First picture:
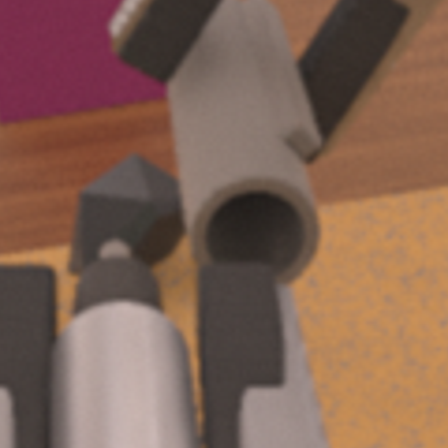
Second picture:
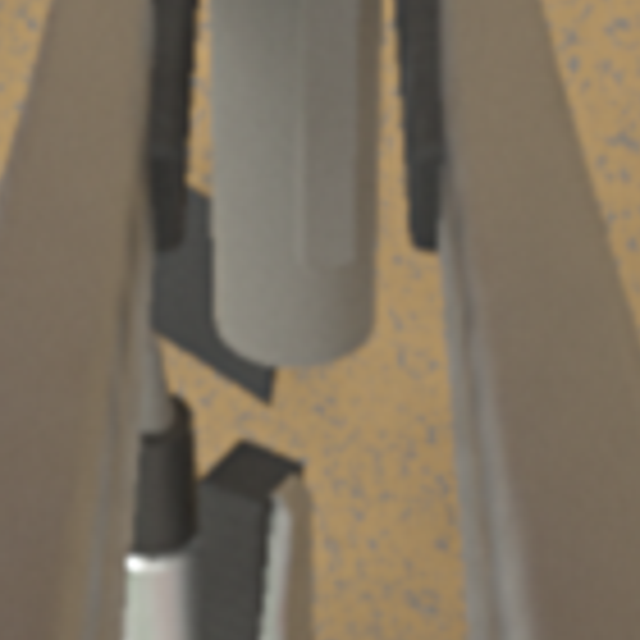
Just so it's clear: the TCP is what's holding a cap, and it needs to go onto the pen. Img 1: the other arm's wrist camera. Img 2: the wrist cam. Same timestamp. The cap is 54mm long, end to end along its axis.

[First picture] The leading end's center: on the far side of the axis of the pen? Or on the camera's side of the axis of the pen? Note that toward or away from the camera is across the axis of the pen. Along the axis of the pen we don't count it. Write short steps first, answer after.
The first picture: leading end at [255, 236], pen at [115, 253]
The second picture: leading end at [296, 320], pen at [145, 342]
Let g be the gap along the axis, d the offset away from the first picture's camera, and s the offset to the right in the first picture
s ≈ 12.7 mm
In the first picture it looks 0.9 mm out along the axis: 0.43 g - 0.9 d + 0.08 s = 0.9
In the second picture it looks 1.2 mm out along the axis: 0.78 g + 0.46 d - 0.43 s = 1.2
Solving: g = 6.6 mm, d = 3.3 mm
So: far side
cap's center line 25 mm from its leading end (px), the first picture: [233, 134]
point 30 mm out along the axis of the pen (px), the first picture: [108, 127]
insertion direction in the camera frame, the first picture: [0.03, 0.45, -0.89]
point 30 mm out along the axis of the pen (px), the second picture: [132, 23]
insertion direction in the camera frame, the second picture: [-0.01, 0.89, 0.46]
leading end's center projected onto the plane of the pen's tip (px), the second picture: [296, 385]
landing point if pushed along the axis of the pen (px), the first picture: [261, 268]
